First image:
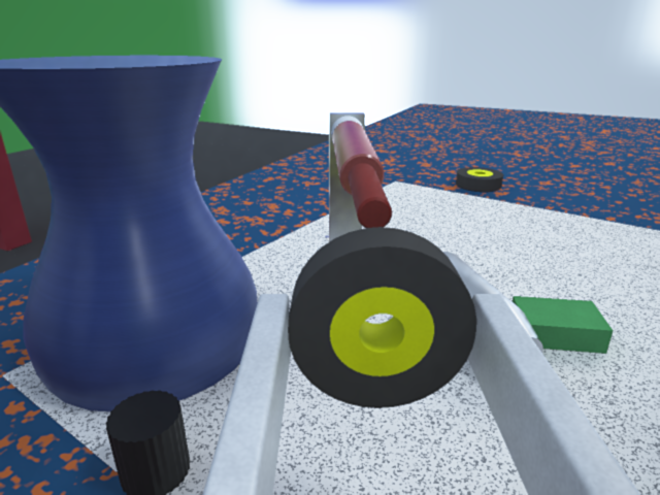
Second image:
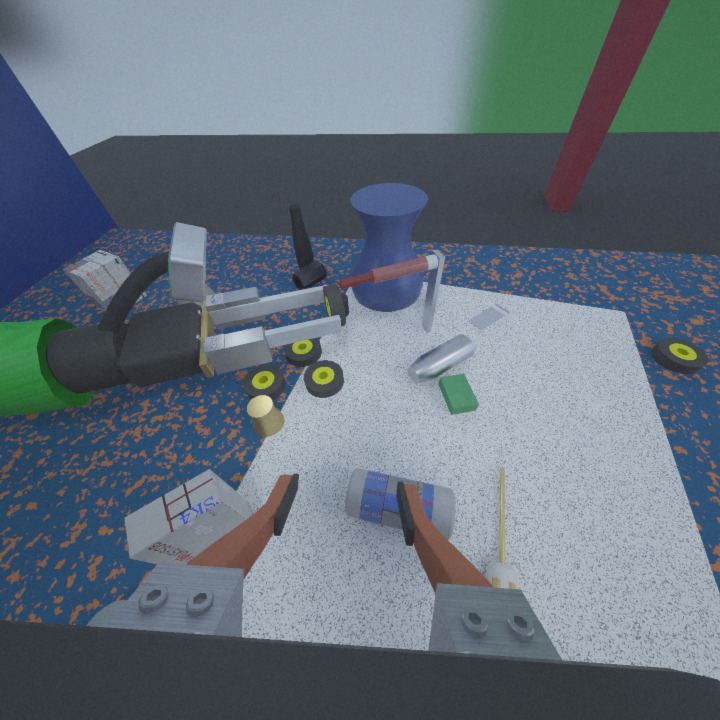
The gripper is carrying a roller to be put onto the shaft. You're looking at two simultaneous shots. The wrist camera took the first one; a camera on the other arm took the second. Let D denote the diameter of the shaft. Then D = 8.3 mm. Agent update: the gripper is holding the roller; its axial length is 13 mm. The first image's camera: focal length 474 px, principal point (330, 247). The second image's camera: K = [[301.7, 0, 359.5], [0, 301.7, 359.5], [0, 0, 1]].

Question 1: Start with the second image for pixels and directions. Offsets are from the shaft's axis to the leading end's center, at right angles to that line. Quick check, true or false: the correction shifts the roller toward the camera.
True
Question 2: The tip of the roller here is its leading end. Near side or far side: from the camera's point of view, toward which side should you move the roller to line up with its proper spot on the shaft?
Near side
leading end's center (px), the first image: (376, 305)
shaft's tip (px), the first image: (375, 214)
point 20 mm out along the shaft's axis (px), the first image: (387, 250)
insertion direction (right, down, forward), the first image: [-0.03, -0.41, 0.91]
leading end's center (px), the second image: (340, 305)
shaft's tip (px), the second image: (340, 284)
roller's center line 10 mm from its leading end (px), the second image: (330, 307)
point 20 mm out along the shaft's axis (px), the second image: (320, 289)
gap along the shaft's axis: 3 mm
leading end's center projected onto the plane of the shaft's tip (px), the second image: (342, 304)
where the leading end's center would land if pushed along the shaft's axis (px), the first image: (375, 300)
